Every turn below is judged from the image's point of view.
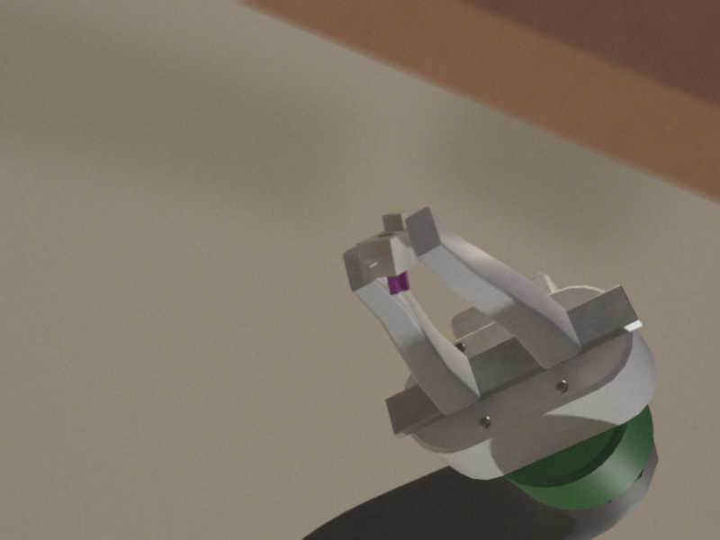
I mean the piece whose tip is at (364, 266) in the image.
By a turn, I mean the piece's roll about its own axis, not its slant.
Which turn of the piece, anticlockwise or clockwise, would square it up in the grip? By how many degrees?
Anticlockwise, 20.1 degrees
